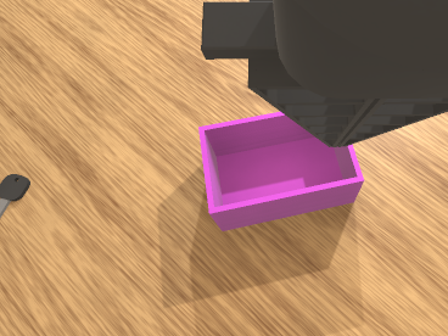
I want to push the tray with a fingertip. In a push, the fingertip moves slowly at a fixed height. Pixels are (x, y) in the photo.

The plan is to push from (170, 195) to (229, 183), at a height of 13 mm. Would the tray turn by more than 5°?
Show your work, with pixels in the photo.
In the photo, it goes mostly right.
The center of mass is at (280, 168).
The push's line passes through the center of mass.
Pushing right, through the center of mass, slides it with almost no turn.
Answer: No
